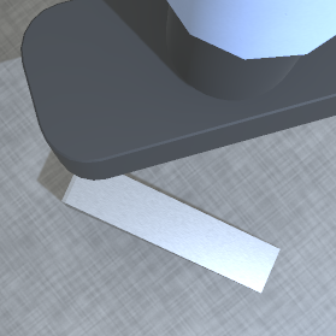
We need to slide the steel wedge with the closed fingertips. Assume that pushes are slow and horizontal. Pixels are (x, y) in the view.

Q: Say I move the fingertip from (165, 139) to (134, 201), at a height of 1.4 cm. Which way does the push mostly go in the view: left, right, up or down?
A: down

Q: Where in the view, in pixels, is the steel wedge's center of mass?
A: (148, 215)

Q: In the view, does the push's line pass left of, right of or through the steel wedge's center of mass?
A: Left of it

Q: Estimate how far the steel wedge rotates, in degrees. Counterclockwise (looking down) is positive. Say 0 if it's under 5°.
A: 14
